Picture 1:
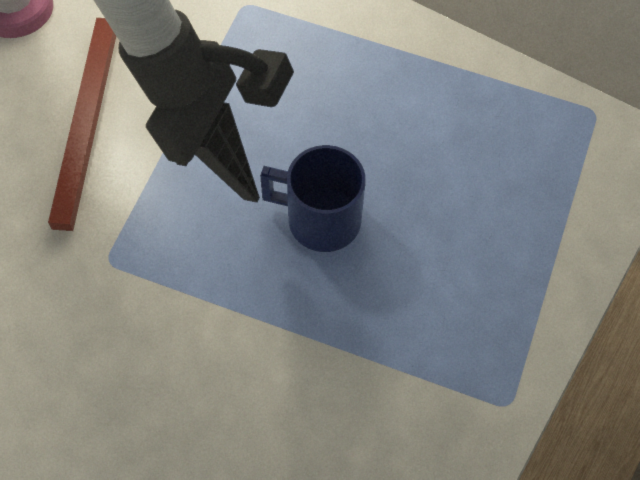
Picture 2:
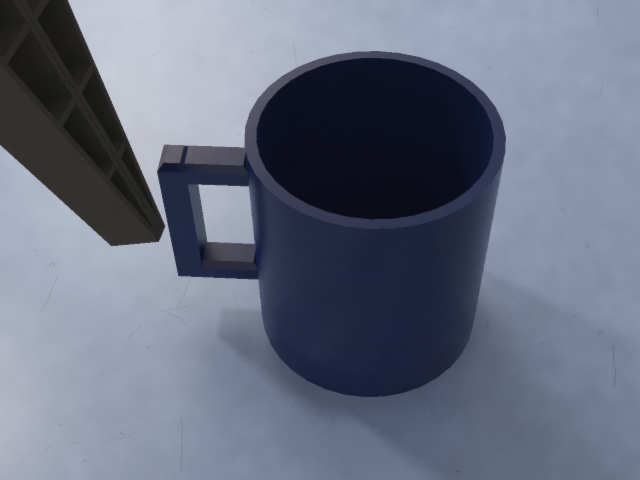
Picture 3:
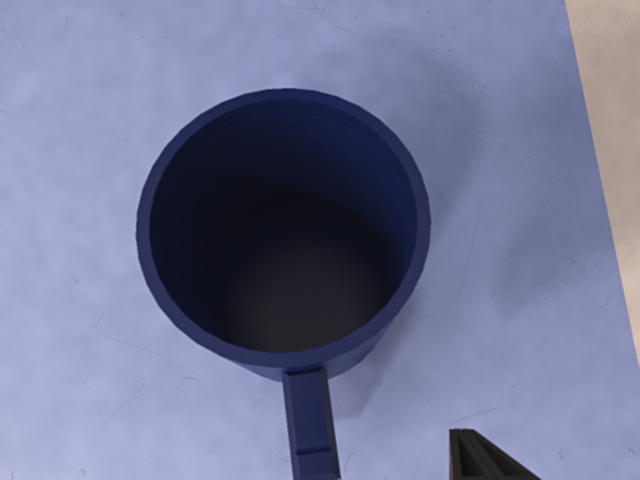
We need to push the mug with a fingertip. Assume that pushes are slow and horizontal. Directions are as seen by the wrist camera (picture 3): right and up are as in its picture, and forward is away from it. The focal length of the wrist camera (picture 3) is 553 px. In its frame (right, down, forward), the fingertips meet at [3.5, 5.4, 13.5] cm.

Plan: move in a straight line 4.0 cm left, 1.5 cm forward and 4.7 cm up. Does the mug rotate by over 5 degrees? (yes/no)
no

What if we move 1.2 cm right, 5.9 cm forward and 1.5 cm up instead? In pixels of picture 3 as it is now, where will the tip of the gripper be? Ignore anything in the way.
[452, 352]

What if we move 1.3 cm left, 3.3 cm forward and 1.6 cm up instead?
[390, 363]
